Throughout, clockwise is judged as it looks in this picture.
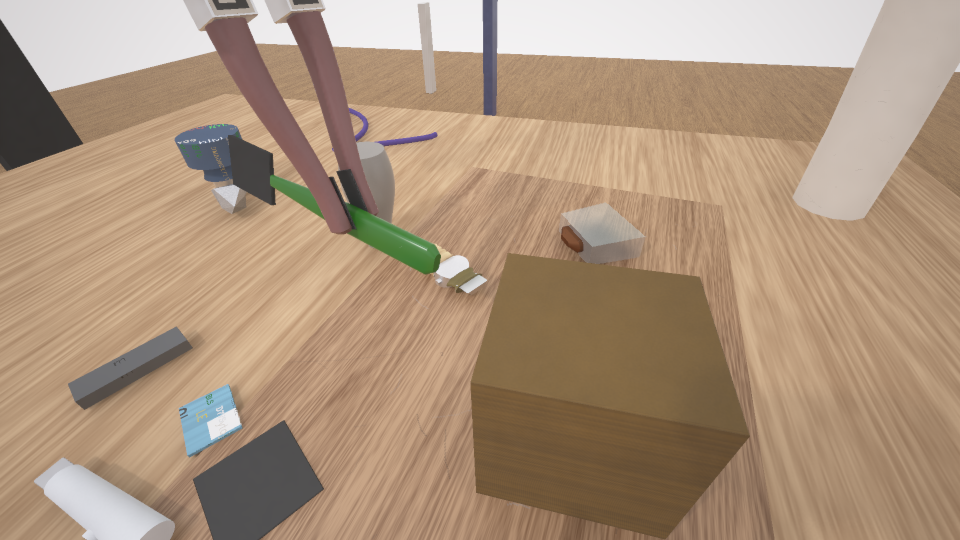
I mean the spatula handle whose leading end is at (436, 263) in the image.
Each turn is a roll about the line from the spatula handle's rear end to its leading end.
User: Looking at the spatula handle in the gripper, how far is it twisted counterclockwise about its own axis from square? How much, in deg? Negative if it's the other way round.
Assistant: -13

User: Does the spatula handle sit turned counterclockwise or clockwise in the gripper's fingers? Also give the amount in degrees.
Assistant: 13° clockwise

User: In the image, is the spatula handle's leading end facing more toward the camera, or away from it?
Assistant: Toward
